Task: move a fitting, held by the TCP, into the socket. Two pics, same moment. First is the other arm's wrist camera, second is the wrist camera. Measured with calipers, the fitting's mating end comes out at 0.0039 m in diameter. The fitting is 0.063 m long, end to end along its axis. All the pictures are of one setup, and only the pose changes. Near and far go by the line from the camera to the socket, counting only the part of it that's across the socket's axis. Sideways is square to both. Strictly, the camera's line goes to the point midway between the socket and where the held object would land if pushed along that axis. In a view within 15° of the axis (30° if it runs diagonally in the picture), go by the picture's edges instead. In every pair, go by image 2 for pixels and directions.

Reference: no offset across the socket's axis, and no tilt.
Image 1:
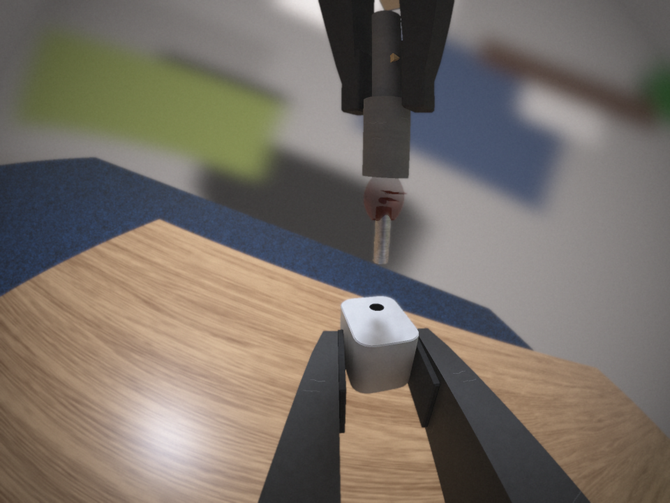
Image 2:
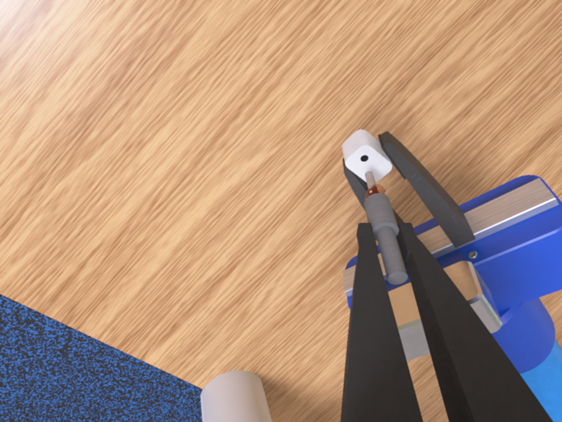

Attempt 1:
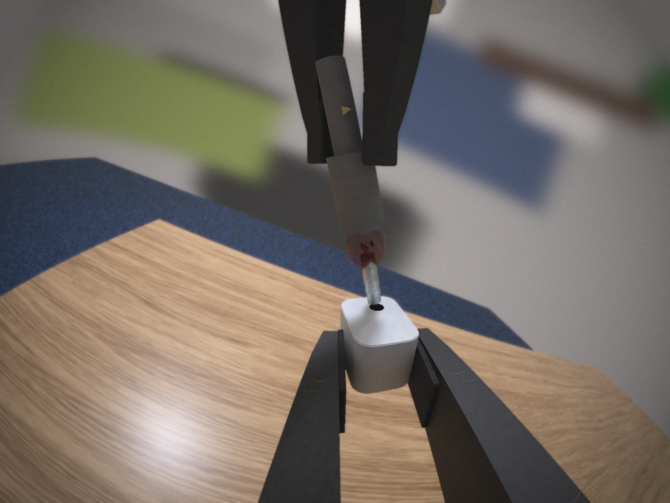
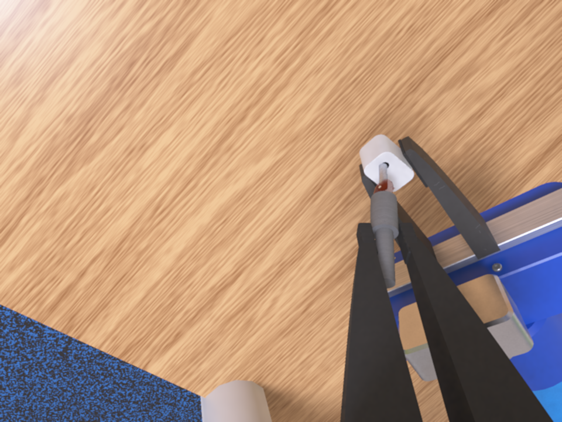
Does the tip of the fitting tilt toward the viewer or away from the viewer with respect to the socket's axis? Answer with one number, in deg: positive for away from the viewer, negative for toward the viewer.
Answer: -4
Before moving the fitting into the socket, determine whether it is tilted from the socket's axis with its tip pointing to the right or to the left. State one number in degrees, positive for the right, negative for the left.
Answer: 11
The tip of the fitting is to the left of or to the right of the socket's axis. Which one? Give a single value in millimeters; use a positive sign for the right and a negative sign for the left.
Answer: -1
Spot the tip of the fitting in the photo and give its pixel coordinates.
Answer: (382, 166)

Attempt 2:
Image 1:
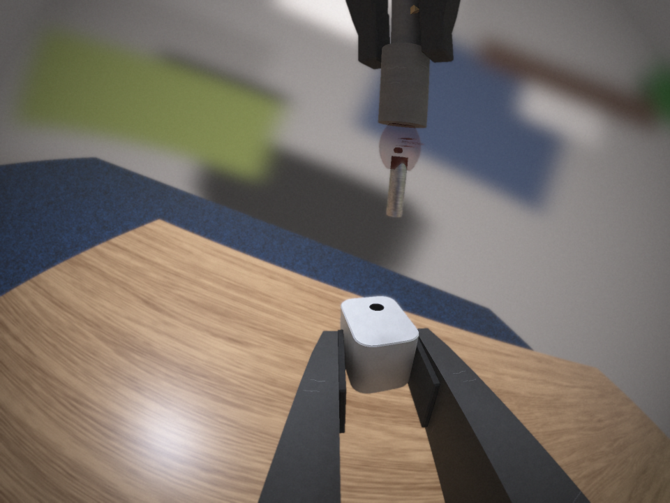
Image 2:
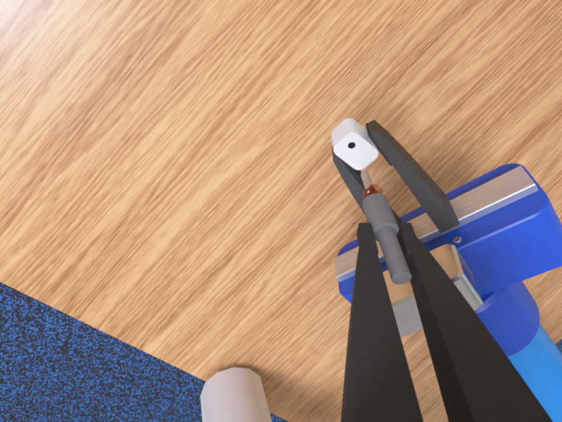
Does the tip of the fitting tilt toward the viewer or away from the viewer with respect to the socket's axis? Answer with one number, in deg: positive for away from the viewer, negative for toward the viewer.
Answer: -1
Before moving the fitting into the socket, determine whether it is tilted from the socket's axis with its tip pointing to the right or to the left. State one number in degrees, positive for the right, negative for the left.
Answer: -3
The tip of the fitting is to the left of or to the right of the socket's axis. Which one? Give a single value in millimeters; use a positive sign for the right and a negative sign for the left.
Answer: 3
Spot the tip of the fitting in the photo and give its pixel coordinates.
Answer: (364, 174)

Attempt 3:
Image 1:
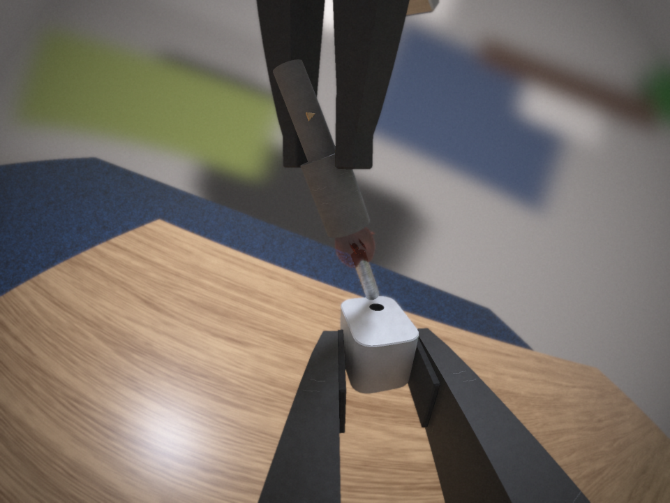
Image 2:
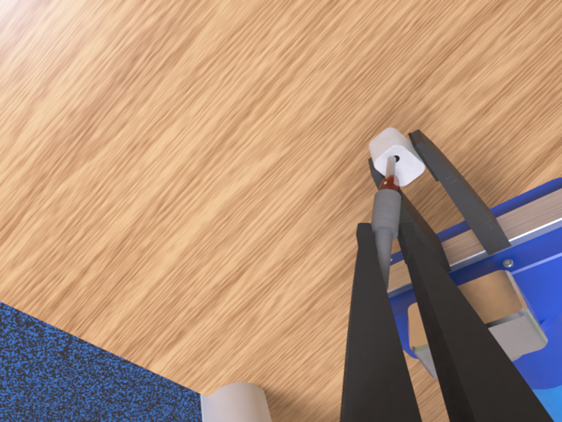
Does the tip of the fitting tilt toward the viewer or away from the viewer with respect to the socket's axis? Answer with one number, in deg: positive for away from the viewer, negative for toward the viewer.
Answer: -9
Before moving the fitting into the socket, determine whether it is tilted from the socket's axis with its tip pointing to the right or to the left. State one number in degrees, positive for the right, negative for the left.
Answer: 19
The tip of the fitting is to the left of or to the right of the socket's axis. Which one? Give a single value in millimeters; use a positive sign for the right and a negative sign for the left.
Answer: -1
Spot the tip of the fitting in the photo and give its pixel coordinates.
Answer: (391, 158)
